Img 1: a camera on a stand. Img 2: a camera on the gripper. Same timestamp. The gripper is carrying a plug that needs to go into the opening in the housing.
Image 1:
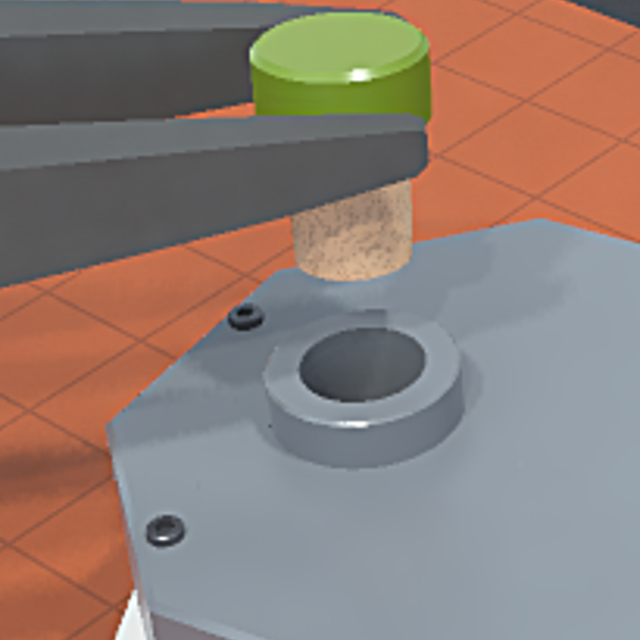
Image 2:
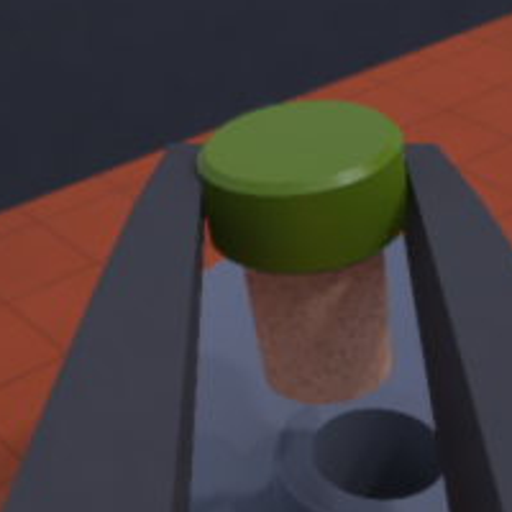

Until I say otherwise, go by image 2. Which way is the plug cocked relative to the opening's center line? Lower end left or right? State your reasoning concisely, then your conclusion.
Lower end at (327, 365)
30 mm back along its center line: (297, 140)
If it were straight, that would be at (335, 143)
The difference has a component of 37.6 px left
At about 9.12 px/mm, that's 37.6 / 9.12 = 4.1 mm
Its tail end leans asin(4.1 / 30) = 8° that way, so its lower end points right
Answer: Right
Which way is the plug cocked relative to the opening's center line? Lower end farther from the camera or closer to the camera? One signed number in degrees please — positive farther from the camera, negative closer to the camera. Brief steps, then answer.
If it were straight, the plug would be seen about 53° from end-on
It's seen about 55° from end-on
Its tail end leans 55 - 53 = 2° farther from the camera, so its lower end points closer to the camera
Answer: -2
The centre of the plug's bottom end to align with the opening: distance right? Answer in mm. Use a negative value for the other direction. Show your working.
Lower end at (327, 365), opening at (378, 452)
Gap along the axis ≈ 13.0 mm
Pushed straight in, it lands at (324, 448)
Its miss has a component of 54.0 px left
Scale that way ≈ 8.03 px/mm
Offset = 54.0 / 8.03 = 6.7 mm
Answer: 6.7
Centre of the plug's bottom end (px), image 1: (353, 254)
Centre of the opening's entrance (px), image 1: (362, 364)
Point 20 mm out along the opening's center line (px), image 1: (347, 238)
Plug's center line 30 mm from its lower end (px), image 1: (339, 42)
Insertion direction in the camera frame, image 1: [0.03, 0.83, 0.55]
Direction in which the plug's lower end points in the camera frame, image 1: [0.01, 0.90, 0.43]
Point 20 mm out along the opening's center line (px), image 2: (386, 320)
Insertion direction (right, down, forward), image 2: [0.00, 0.88, 0.47]
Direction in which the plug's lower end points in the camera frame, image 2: [0.13, 0.89, 0.43]
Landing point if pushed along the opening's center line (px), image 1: (363, 335)
